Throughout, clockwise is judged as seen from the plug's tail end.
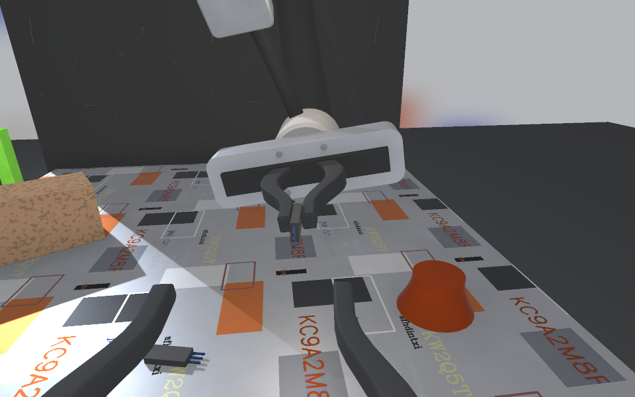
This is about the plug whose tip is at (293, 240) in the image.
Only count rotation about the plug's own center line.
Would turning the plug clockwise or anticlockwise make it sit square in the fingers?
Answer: clockwise
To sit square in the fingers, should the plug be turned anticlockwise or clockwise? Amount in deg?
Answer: 9° clockwise
